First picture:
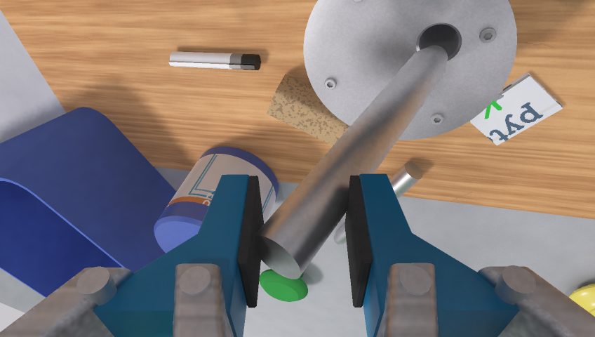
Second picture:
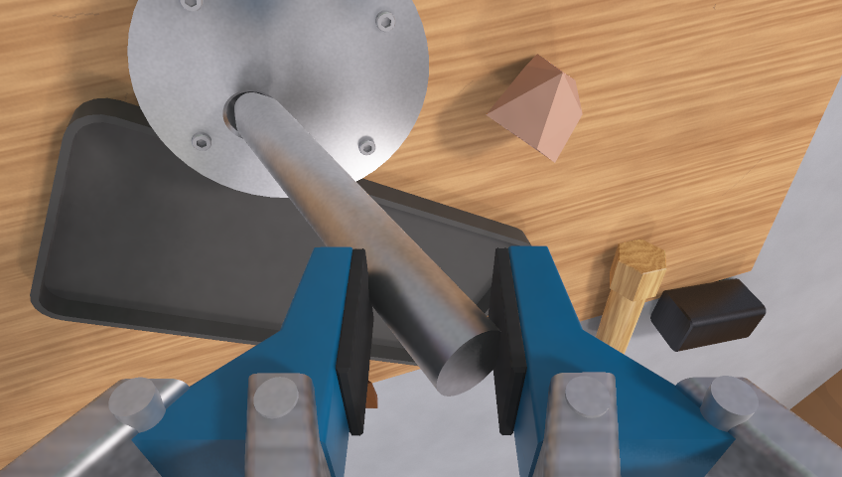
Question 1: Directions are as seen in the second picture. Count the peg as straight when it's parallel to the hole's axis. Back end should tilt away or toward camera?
away
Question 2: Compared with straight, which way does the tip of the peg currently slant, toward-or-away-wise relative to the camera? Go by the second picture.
Away from the camera
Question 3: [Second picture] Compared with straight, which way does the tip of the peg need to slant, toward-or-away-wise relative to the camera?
Toward the camera
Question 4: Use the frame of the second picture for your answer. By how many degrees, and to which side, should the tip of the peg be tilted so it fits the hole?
17.8° to the right
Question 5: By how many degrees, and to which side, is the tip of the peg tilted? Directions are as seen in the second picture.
17.8° to the left
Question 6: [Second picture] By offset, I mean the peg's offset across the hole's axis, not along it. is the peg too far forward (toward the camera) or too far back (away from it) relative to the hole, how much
too far forward, 3.4 mm
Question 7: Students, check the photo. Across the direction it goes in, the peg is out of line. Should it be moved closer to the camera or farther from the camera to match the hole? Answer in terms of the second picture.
Farther
